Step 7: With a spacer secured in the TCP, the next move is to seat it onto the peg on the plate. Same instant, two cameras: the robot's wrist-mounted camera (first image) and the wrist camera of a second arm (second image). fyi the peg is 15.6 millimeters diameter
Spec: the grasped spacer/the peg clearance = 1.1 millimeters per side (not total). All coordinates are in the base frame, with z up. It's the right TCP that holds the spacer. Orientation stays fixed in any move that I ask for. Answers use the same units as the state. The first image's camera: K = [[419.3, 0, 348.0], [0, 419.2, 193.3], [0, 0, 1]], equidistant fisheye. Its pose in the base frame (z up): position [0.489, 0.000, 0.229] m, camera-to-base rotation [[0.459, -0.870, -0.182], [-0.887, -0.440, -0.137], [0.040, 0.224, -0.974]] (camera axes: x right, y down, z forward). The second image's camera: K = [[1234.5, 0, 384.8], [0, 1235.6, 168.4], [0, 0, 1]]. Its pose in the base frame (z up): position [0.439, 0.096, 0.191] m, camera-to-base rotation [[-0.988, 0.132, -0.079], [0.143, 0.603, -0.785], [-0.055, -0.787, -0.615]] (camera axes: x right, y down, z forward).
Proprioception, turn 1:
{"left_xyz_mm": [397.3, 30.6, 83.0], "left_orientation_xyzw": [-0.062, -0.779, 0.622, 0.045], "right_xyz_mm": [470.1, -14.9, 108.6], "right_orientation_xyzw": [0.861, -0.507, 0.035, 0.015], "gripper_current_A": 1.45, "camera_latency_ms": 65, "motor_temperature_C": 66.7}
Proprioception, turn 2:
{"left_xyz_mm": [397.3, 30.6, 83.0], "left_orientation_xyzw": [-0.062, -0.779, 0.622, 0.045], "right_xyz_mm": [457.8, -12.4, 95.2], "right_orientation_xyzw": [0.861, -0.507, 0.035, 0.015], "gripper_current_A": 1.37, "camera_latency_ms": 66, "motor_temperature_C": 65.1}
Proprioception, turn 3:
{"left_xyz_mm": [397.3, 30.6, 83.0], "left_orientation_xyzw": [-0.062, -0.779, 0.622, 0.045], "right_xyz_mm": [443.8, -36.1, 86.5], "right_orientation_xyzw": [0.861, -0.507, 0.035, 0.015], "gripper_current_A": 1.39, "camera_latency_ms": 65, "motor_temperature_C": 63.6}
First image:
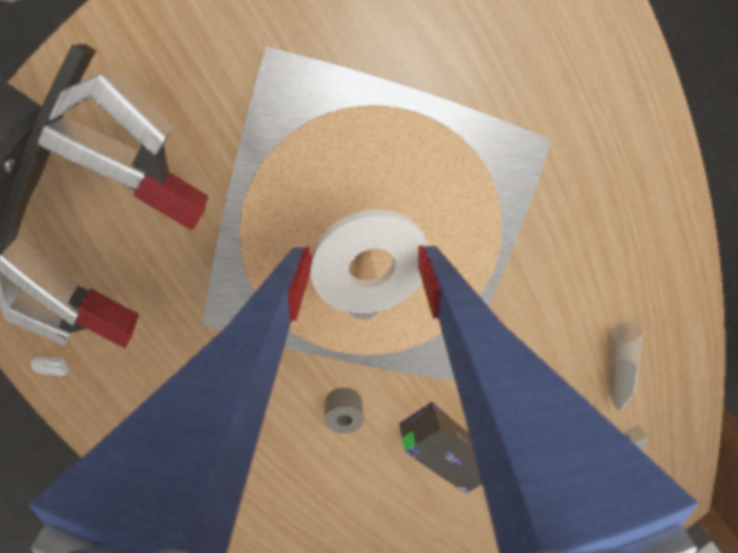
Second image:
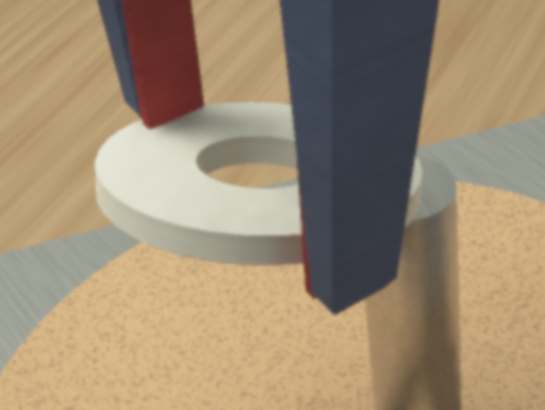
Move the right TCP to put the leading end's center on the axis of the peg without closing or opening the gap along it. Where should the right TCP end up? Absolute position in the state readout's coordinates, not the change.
[422.3, -46.3, 86.5]
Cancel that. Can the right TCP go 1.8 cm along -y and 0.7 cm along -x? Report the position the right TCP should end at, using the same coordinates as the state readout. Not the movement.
[436.8, -54.1, 86.5]
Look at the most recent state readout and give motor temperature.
63.6 C
